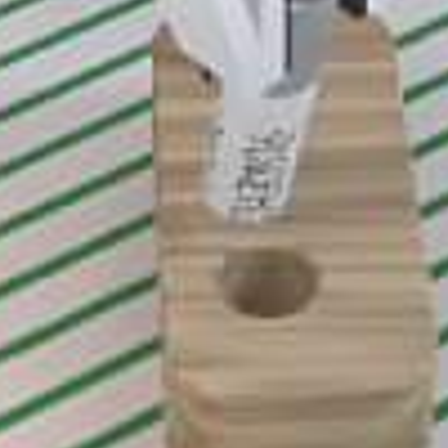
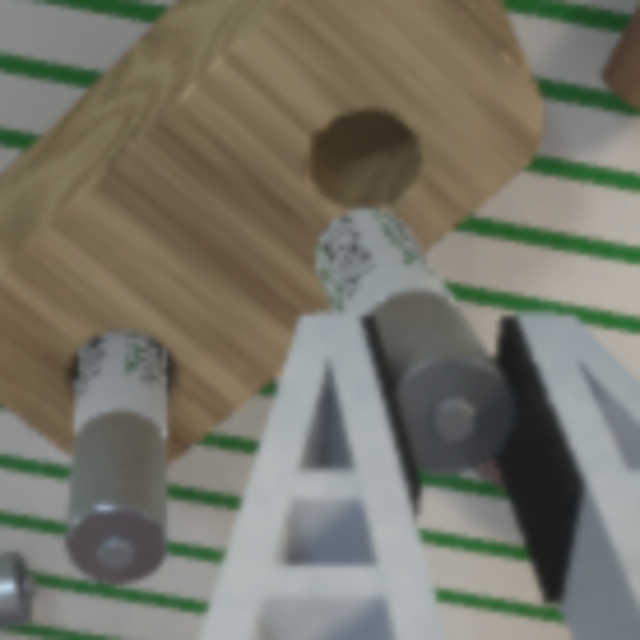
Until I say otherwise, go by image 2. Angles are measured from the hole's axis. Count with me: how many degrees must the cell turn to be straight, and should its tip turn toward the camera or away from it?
12 degrees, toward the camera.
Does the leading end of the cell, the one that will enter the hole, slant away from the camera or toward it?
away
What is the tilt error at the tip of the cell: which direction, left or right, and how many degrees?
Left, 6°
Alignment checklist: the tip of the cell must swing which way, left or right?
right
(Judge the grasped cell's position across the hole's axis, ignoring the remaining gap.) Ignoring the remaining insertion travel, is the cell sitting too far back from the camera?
Yes.
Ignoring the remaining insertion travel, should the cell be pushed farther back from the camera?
No.
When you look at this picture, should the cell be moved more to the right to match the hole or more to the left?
right
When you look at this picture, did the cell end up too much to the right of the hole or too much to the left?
left
